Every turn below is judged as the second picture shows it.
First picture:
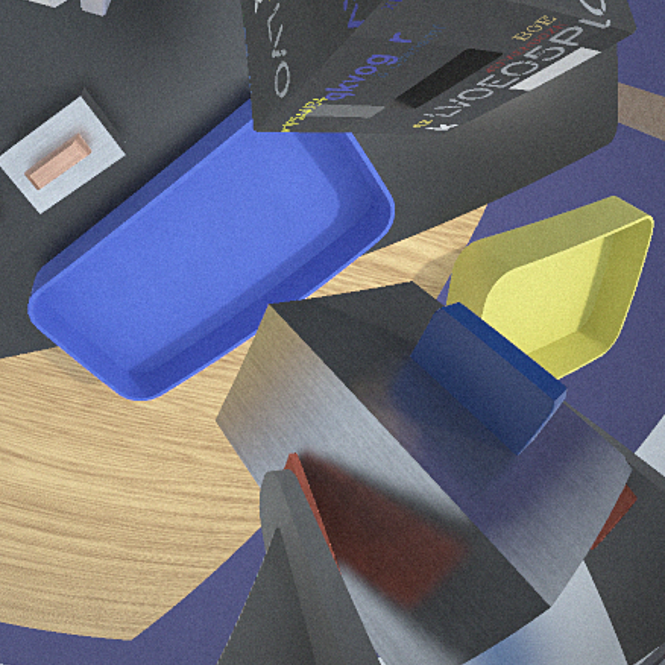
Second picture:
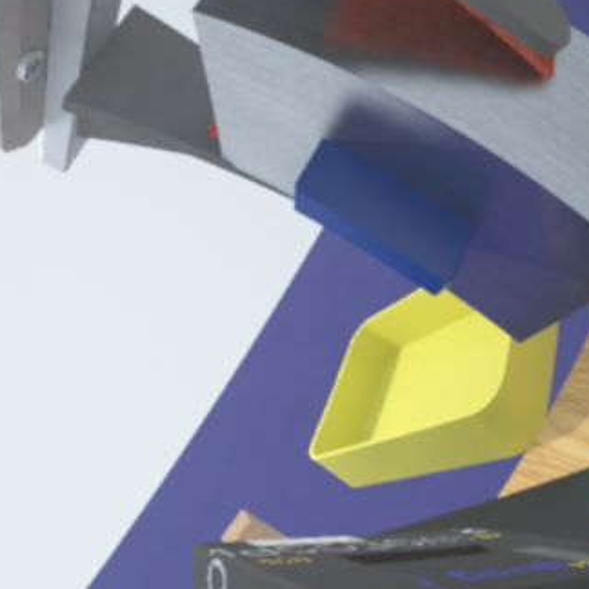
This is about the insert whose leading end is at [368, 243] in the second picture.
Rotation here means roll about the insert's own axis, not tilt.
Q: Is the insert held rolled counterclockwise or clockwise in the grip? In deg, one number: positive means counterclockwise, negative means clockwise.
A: +20
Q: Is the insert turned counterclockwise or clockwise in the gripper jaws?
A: counterclockwise
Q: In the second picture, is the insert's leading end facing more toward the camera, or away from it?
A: toward
